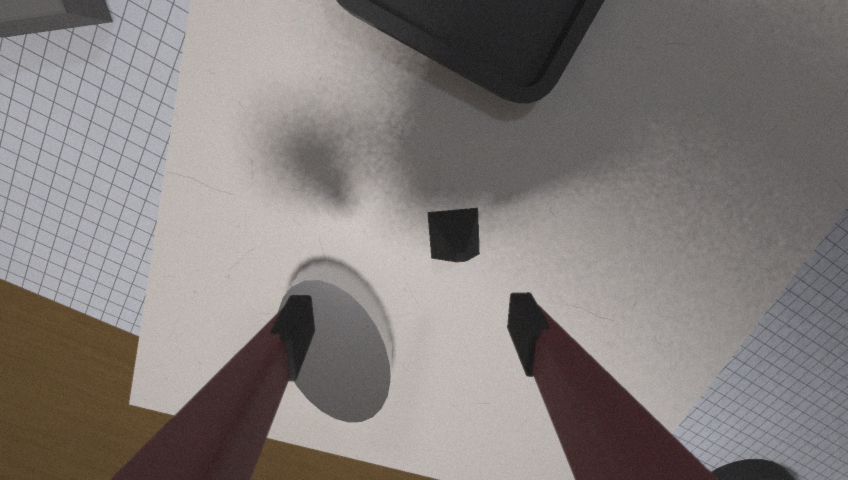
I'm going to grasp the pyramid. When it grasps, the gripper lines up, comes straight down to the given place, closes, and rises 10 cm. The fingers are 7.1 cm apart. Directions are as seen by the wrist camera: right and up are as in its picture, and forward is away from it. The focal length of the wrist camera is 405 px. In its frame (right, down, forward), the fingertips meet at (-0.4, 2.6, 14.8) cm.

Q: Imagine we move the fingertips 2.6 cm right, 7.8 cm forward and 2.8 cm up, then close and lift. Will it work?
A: Yes.

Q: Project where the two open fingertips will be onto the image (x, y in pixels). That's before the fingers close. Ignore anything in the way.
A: (399, 237) and (525, 236)

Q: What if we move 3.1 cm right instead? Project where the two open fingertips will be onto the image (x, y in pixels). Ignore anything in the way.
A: (399, 313) and (592, 310)

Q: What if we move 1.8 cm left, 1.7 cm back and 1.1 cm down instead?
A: (245, 357) and (465, 353)
